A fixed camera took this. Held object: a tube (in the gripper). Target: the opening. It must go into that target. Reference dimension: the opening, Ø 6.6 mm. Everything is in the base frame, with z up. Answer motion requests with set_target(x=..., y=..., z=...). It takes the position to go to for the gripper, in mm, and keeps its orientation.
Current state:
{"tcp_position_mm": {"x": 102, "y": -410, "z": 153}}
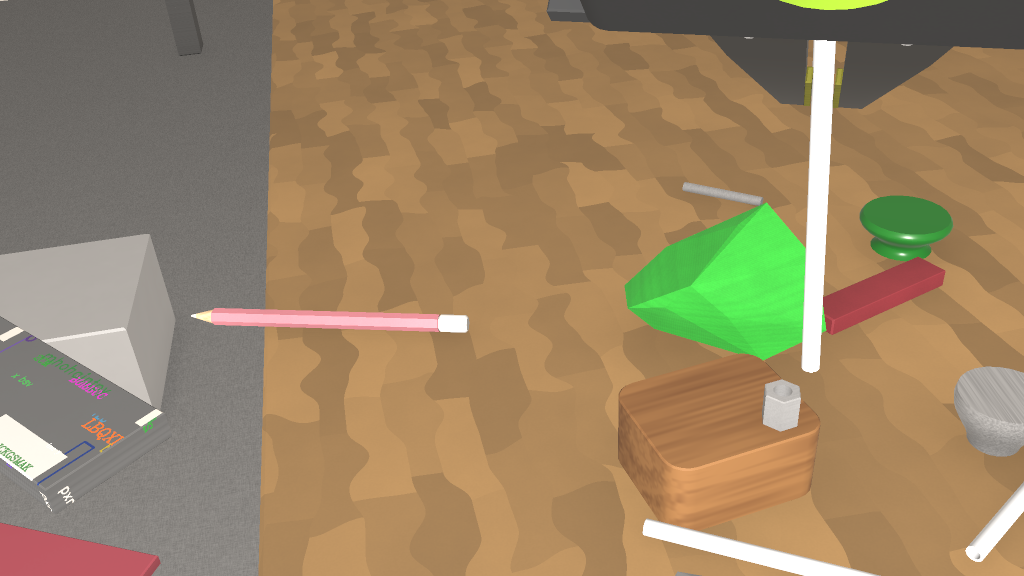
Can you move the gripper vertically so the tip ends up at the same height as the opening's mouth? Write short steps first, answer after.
Now at {"x": 102, "y": -410, "z": 153}
Move by {"x": 0, "y": 0, "z": -12}
x: 102 + 0 = 102
y: -410 + 0 = -410
z: 153 - 12 = 141
Final answer: set_target(x=102, y=-410, z=141)
